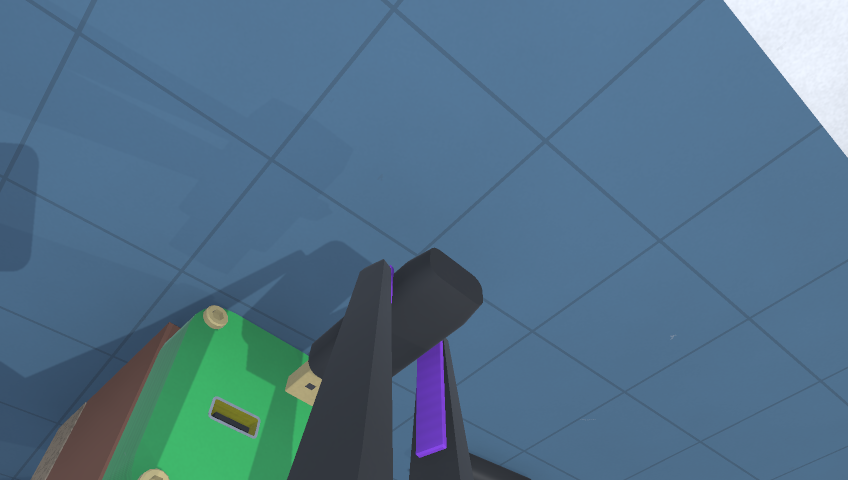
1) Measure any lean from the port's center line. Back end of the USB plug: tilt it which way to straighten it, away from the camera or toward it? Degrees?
Away from the camera, 2°
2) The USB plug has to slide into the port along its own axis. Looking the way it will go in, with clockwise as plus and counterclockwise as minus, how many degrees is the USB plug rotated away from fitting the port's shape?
+3°
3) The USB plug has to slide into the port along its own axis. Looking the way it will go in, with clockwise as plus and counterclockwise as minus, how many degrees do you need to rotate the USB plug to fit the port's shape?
-3°
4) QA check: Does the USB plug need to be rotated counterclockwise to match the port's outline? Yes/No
Yes
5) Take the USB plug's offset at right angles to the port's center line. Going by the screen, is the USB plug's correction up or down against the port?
The correction is up on the screen.
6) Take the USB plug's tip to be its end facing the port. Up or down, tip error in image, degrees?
Down 2°
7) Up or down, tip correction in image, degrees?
Up 2°
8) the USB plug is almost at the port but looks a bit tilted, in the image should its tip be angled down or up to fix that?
its tip should be angled up.
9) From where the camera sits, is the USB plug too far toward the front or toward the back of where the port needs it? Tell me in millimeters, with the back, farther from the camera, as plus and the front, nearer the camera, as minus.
+4 mm
